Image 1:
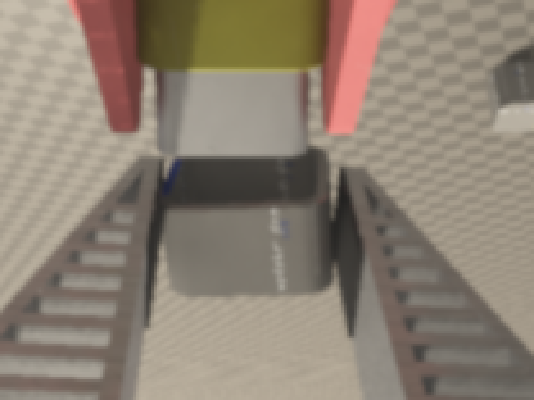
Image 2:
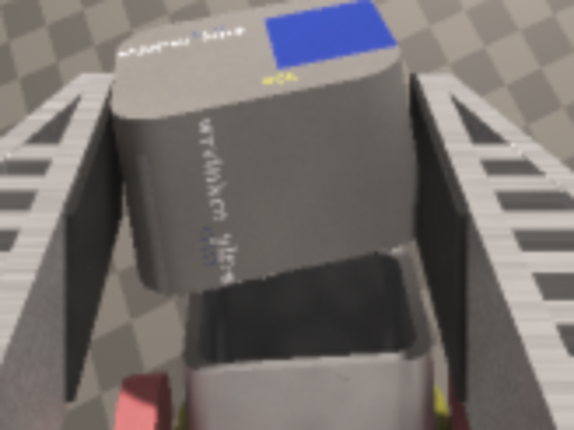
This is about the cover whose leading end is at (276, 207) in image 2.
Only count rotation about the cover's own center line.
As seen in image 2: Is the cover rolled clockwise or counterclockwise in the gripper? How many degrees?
6 deg counterclockwise

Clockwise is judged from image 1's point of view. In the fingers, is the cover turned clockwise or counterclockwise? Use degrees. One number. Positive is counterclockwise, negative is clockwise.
-6

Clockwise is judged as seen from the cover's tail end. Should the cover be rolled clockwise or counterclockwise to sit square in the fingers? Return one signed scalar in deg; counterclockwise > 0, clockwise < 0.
-6

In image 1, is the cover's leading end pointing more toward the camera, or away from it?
toward
